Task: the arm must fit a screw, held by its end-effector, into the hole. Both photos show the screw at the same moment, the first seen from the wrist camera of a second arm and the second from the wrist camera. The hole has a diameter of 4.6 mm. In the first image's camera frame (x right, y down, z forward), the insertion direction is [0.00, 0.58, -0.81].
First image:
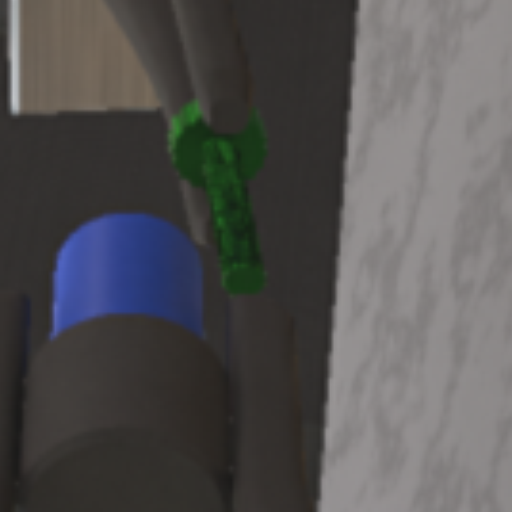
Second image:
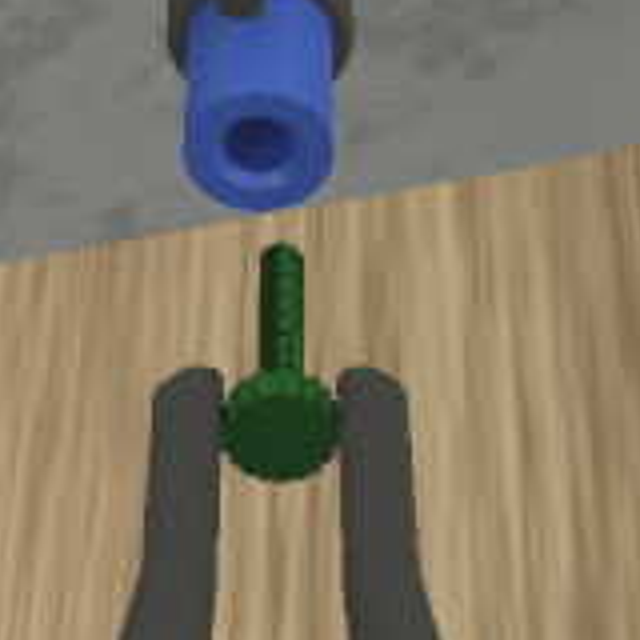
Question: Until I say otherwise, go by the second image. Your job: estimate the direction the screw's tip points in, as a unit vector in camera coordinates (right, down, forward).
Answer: [0.02, -0.61, 0.79]

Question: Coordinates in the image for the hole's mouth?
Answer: [258, 153]

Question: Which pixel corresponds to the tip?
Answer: [281, 259]

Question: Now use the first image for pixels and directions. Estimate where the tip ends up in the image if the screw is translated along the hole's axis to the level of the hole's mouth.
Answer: [245, 293]

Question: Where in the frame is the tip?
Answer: [245, 282]

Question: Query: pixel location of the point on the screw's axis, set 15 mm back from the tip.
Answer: [221, 159]

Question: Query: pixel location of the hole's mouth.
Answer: [129, 272]

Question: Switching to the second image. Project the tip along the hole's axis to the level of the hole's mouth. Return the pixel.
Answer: [281, 246]

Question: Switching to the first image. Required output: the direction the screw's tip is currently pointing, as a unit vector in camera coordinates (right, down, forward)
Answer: [0.08, 0.59, -0.81]

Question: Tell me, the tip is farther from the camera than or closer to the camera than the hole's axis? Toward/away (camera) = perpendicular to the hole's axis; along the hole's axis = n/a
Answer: farther

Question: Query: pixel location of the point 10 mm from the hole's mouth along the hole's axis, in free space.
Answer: [130, 188]

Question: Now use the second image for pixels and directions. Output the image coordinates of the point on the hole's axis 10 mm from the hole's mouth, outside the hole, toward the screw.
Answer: [257, 255]

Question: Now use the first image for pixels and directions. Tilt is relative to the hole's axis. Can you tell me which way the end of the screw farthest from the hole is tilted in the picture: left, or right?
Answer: Left

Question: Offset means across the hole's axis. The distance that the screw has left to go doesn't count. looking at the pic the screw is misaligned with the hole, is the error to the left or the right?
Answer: to the right

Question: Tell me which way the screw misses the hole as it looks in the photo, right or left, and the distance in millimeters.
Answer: Right, 8 millimeters
